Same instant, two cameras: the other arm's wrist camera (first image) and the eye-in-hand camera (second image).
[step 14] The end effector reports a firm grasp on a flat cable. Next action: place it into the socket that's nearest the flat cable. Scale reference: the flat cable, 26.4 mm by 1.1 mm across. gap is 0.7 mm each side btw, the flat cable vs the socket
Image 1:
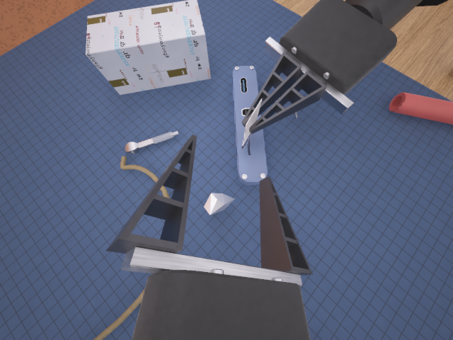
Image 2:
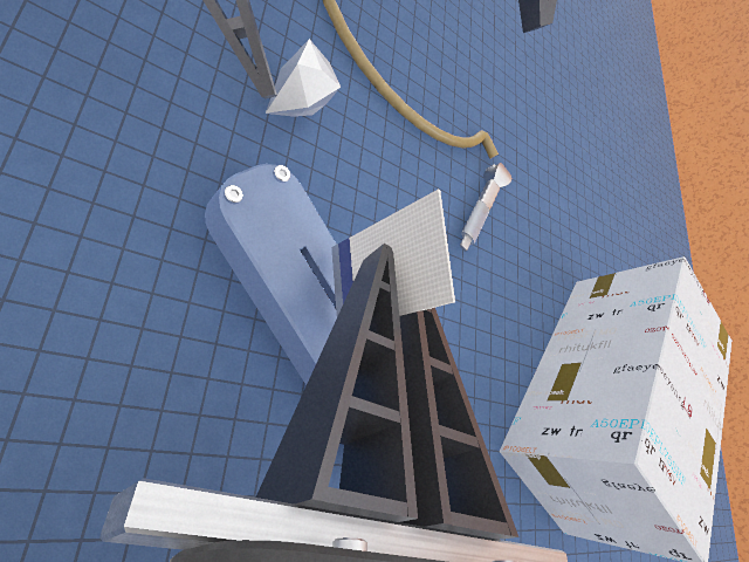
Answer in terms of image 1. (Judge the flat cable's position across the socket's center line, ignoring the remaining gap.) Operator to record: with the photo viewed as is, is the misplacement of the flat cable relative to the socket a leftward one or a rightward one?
Leftward
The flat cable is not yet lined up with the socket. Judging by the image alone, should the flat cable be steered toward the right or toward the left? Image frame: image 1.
Toward the right
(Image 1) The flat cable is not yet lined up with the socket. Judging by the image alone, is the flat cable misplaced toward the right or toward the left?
Toward the left
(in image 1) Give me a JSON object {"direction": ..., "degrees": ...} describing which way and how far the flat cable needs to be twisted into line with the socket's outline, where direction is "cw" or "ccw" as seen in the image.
{"direction": "ccw", "degrees": 31.7}
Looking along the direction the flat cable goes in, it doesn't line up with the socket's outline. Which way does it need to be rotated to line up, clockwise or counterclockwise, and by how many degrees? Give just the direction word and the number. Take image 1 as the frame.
counterclockwise 31.7
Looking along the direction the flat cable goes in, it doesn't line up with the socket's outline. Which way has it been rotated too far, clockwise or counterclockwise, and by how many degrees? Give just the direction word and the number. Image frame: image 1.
clockwise 31.7
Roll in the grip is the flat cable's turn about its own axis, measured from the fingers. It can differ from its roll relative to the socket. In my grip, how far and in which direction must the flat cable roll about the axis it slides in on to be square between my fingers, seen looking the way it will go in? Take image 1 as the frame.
20.8° clockwise
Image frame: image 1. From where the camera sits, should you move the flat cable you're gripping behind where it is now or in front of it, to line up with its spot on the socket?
In front
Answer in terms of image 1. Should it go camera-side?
Yes.
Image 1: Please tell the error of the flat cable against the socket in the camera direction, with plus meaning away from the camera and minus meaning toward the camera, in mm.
+1.5 mm
